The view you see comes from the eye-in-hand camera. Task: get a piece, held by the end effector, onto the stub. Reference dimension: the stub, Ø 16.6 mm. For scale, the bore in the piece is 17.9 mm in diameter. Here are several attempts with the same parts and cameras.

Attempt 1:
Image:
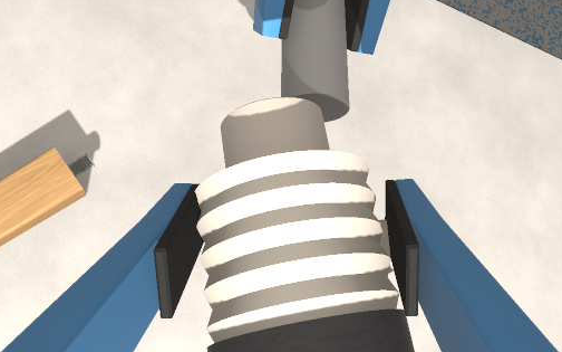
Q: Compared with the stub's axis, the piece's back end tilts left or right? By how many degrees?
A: Right, 10°
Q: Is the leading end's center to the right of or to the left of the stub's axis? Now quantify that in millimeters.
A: Left, 10.4 mm
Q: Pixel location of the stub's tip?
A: [315, 108]

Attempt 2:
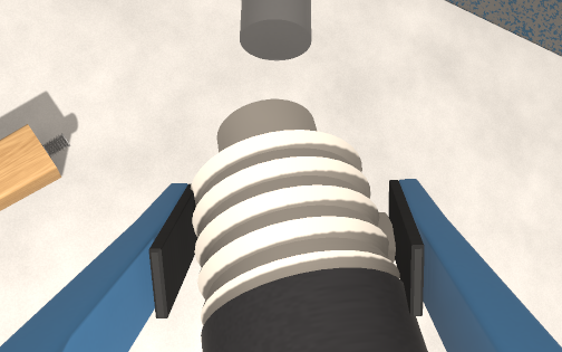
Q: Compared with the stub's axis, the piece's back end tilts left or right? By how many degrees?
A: Right, 11°
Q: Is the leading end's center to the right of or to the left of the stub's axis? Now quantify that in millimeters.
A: Left, 1.7 mm
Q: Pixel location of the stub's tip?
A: [275, 41]

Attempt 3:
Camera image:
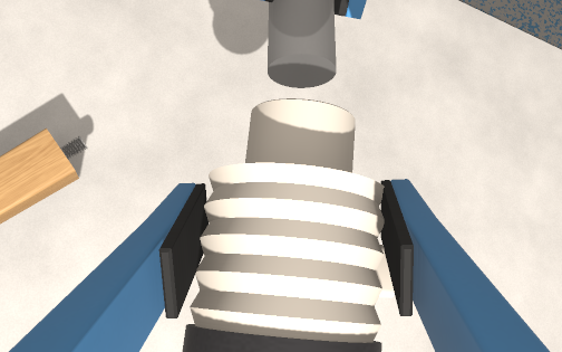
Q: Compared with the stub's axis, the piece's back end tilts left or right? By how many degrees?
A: Left, 5°
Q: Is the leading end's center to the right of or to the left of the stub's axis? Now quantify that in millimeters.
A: Right, 0.2 mm
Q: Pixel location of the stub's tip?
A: [301, 71]

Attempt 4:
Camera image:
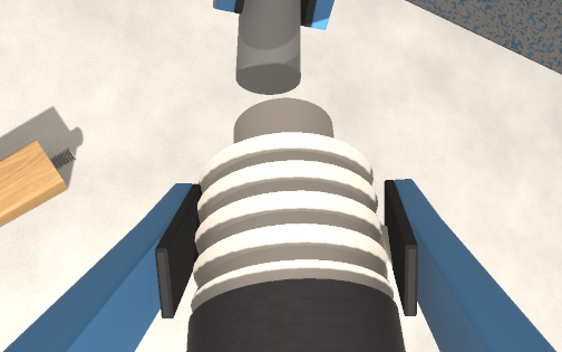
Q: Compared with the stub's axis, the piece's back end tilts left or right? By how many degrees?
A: Right, 3°
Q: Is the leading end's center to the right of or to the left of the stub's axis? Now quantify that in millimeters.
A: Right, 4.0 mm
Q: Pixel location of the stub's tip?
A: [268, 78]

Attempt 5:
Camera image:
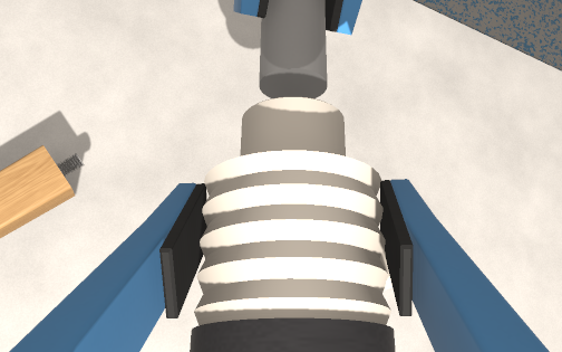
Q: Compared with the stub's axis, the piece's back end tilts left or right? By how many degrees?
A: 0°
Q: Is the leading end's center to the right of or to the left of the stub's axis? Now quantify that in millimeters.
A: 0.0 mm
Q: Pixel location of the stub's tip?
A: [293, 86]

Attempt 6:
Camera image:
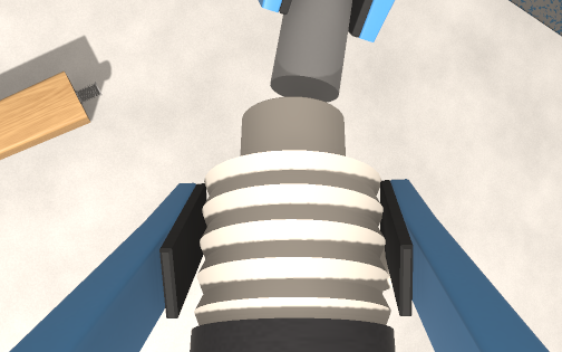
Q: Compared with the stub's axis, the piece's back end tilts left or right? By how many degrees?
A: Right, 9°
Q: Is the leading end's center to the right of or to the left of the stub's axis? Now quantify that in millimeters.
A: Left, 1.4 mm
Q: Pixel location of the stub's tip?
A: [304, 90]

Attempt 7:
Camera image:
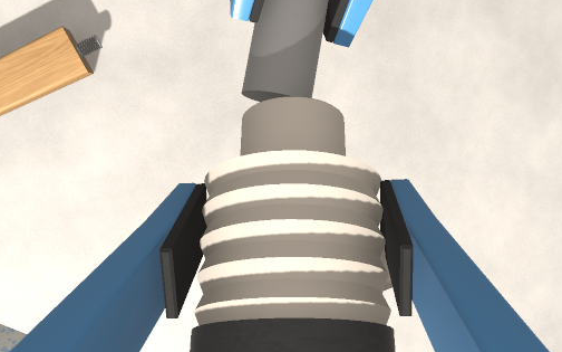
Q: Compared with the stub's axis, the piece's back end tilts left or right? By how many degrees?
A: Right, 8°
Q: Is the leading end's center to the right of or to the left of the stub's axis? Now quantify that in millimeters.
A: Right, 4.8 mm
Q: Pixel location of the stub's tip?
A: [276, 99]

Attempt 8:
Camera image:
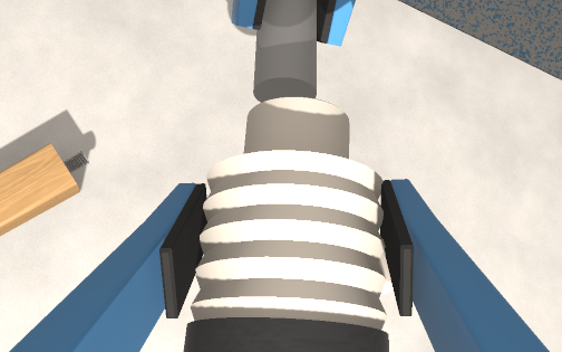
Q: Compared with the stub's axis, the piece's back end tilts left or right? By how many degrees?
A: Left, 2°
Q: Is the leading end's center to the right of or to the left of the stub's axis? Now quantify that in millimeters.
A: Right, 3.4 mm
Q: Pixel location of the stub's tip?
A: [285, 93]
